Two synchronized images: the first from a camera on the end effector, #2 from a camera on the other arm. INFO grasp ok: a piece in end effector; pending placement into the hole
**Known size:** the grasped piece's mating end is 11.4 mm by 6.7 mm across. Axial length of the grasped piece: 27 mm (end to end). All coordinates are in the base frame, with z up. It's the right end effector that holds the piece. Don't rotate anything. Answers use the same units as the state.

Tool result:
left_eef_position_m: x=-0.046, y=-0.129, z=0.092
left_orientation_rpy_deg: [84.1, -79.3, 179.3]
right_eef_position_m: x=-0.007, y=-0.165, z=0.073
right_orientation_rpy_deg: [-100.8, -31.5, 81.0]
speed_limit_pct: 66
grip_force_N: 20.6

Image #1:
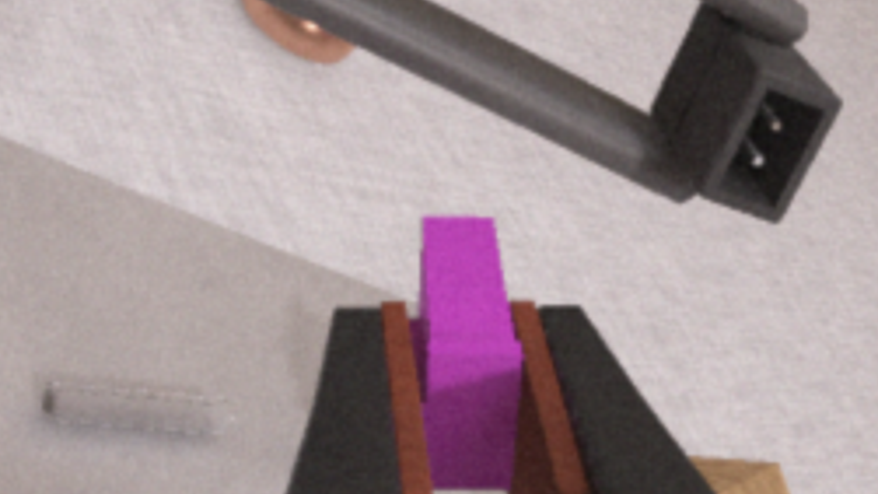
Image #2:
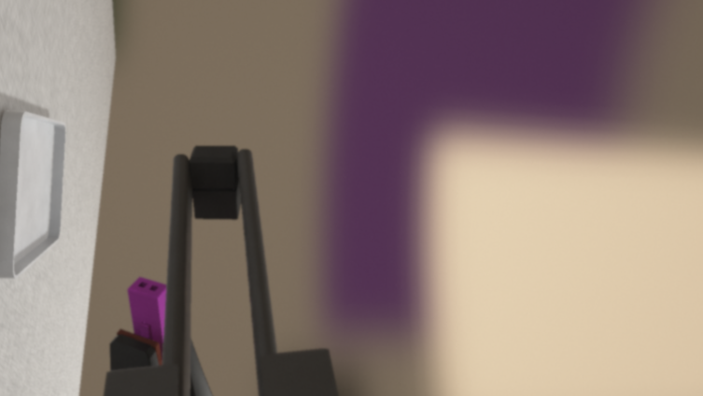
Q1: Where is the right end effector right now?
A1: x=-0.007, y=-0.165, z=0.073
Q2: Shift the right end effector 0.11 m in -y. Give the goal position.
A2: x=-0.007, y=-0.275, z=0.073
